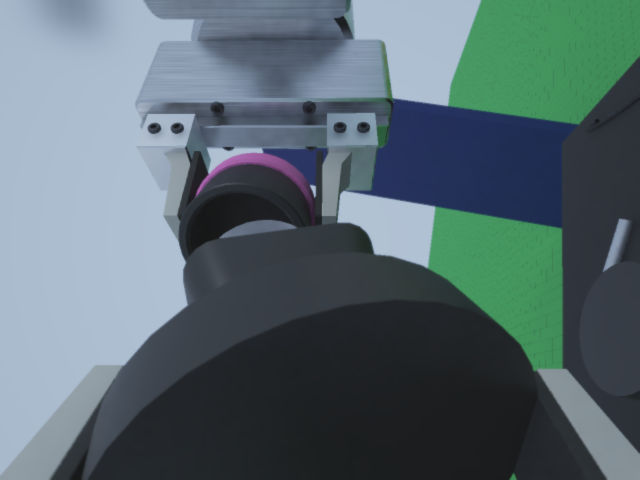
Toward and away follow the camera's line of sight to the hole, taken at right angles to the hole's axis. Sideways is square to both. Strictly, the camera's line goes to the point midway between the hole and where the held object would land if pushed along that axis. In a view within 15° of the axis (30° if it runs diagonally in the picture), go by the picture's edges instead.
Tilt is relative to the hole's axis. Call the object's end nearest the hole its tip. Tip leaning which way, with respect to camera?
Away from the camera.
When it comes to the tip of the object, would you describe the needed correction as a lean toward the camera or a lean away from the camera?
Toward
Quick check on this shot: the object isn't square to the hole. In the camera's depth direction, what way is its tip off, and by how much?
Away from the camera, 7.7°
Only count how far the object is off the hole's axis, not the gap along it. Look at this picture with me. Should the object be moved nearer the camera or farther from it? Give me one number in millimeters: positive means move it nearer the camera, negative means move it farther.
-2 mm
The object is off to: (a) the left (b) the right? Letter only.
b
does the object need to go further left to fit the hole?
yes
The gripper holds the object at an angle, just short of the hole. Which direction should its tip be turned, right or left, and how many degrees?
Right, 16.9 degrees
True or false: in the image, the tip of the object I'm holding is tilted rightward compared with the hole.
False
